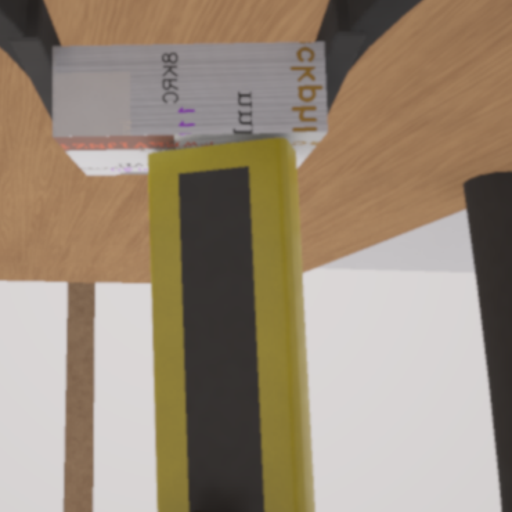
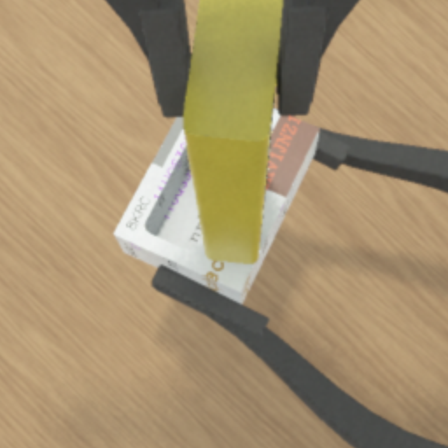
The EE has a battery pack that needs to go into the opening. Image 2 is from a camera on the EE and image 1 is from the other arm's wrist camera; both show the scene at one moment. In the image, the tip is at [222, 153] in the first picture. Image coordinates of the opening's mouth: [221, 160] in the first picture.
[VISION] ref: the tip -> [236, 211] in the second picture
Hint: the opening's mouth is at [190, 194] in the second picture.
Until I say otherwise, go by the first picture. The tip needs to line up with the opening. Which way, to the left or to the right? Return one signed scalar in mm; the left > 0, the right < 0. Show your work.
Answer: Tip at [222, 153], opening at [221, 160]
Gap along the axis ≈ 1.4 mm
Pushed straight in, it lands at [222, 146]
Its miss has a component of 1.3 px to the right
Scale that way ≈ 4.51 px/mm
Offset = 1.3 / 4.51 = 0.3 mm
Final answer: 0.3
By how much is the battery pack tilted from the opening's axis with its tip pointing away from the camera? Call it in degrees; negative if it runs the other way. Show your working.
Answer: If it were straight, the battery pack would be seen about 77° from end-on
It's seen about 76° from end-on
Its back end leans 77 - 76 = 1° nearer to the camera, so its tip points further from the camera
Final answer: 1
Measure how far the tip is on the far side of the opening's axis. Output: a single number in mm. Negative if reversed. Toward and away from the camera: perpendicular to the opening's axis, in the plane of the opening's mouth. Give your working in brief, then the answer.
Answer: The first picture: tip at [222, 153], opening at [221, 160]
The second picture: tip at [236, 211], opening at [190, 194]
Let g be the gap along the axis, d the offset away from the first picture's camera, and s the offset to the right in the first picture
s ≈ 0.3 mm
In the first picture it looks -1.6 mm out along the axis: 0.98 g + 0.21 d = -1.6
In the second picture it looks 11.5 mm across the axis (right is positive): -0.82 d - 0.57 s = 11.5
Solving: g = 1.4 mm, d = -14.2 mm
Final answer: -14.2
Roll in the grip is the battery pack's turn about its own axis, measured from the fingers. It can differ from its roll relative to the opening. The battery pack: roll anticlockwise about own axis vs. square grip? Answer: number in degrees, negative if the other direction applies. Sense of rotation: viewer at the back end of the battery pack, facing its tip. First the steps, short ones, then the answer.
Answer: Across its tip, its midline runs from [157, 160] to [291, 145]
Square in the fingers, that would run from [161, 162] to [289, 143]
So it's rolled about 7° clockwise
Final answer: -7
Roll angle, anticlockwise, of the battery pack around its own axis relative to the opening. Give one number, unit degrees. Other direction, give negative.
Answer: 19
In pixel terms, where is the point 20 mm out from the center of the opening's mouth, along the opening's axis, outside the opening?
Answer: [223, 246]
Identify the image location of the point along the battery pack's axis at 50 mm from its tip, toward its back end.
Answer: [232, 396]
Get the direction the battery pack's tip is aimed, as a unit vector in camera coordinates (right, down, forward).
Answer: [-0.04, -0.99, 0.11]
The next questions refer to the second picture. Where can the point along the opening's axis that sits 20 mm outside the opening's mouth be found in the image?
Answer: [185, 166]
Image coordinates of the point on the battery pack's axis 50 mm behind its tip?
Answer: [235, 138]
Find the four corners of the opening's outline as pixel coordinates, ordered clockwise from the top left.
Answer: [189, 137], [239, 159], [192, 252], [140, 229]
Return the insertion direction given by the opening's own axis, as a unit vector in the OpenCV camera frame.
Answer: [0.01, 0.27, 0.96]
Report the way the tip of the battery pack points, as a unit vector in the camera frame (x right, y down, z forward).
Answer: [0.00, 0.25, 0.97]
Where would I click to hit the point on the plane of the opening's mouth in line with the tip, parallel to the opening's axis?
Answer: [237, 212]
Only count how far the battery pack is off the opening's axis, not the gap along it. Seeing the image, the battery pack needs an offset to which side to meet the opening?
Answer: The left
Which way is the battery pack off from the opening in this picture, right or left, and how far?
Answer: Right, 12.1 mm
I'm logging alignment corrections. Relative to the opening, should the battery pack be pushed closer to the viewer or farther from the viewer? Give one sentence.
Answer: It should be pushed farther from the viewer.
